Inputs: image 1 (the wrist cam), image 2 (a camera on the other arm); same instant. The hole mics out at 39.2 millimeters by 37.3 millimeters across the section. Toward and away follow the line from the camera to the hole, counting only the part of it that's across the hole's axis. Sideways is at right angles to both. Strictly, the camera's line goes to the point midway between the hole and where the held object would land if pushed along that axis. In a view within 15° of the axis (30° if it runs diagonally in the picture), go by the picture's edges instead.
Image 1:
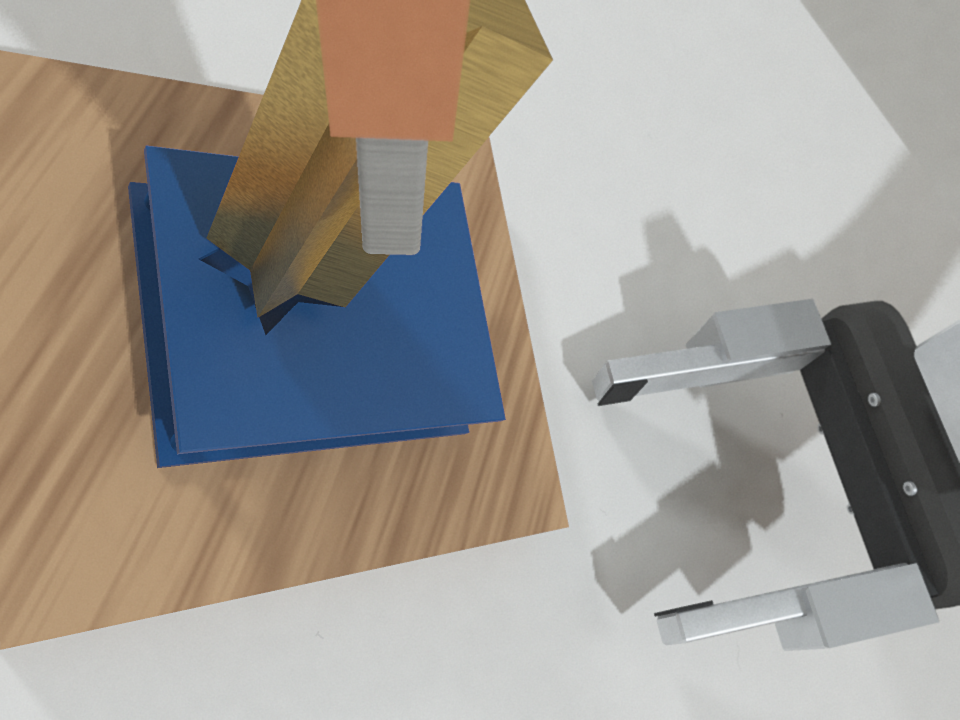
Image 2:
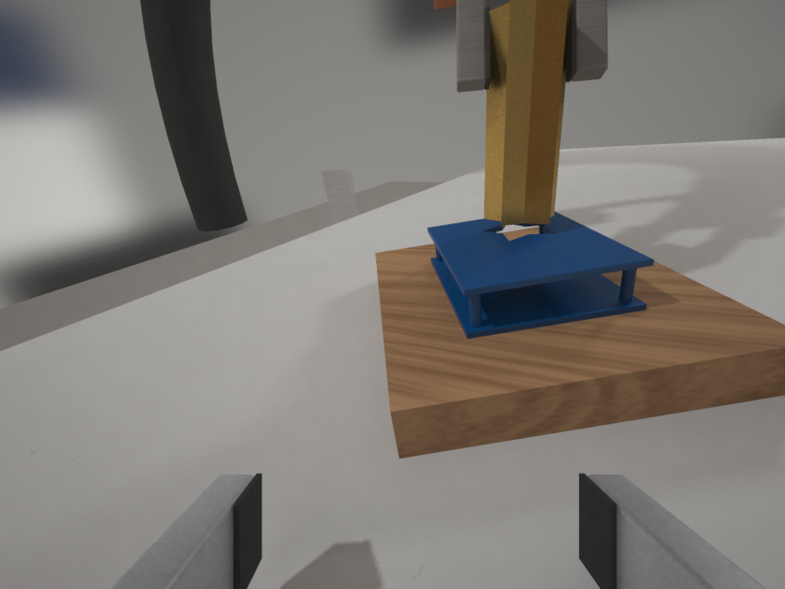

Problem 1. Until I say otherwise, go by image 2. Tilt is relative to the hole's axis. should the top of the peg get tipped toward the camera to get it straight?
yes
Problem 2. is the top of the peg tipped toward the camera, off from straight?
no
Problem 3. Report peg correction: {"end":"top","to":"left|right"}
{"end":"top","to":"left"}
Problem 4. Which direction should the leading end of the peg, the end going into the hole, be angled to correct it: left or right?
right
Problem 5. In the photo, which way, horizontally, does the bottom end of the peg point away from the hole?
Left
